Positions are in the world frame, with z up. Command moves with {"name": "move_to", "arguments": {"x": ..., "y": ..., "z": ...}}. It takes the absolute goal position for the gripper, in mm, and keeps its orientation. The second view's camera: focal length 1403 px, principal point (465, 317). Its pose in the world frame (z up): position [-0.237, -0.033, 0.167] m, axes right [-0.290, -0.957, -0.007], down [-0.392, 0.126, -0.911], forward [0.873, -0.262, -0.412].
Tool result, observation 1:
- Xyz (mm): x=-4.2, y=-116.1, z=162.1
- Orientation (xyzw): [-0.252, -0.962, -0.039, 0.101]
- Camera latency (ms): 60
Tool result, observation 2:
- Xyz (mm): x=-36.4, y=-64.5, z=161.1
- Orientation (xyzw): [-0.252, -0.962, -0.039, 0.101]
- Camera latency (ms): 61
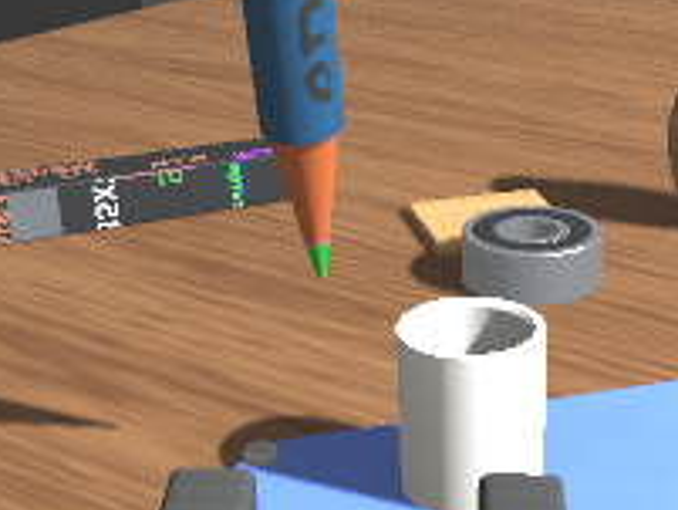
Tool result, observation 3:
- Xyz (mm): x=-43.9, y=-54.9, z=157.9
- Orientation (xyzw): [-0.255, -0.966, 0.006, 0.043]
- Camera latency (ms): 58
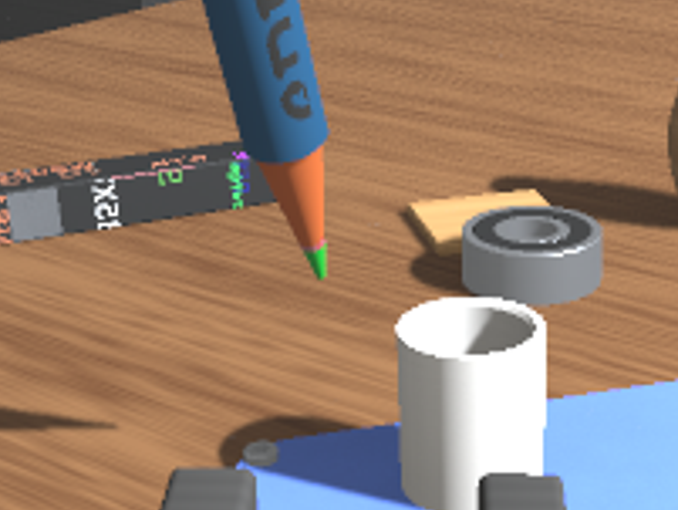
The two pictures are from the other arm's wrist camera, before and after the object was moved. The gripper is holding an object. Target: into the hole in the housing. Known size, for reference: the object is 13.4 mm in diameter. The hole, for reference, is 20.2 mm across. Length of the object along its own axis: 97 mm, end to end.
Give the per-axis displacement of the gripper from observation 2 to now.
x=-7.5, y=9.6, z=-3.2
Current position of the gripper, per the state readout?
x=-43.9, y=-54.9, z=157.9
